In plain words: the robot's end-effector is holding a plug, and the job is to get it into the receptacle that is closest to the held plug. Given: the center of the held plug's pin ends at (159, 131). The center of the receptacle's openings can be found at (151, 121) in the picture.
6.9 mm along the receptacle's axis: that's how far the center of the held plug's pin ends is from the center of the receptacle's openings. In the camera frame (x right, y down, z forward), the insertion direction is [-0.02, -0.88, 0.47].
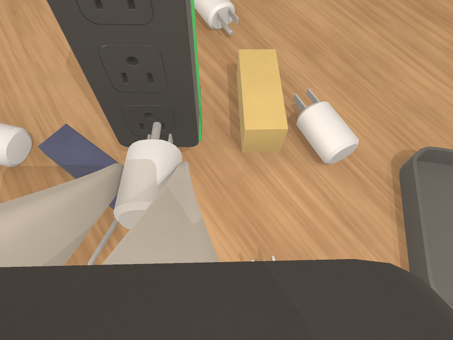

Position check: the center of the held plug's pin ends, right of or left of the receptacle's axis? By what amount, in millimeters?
5.3 mm right

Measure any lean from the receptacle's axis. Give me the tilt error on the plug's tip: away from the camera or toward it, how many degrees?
Away from the camera, 10°

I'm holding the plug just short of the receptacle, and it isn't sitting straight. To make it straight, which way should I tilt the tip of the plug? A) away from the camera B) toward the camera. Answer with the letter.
B
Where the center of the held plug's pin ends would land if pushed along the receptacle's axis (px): (160, 122)
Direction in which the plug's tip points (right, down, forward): [-0.02, -0.79, 0.61]

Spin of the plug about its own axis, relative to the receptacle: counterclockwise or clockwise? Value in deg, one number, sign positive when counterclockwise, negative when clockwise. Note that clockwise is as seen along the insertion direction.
2
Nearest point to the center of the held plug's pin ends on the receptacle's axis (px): (150, 131)
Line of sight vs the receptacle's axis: 54°

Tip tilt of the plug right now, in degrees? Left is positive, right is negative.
-3°

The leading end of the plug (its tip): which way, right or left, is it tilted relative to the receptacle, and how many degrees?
Right, 3°
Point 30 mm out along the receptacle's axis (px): (146, 165)
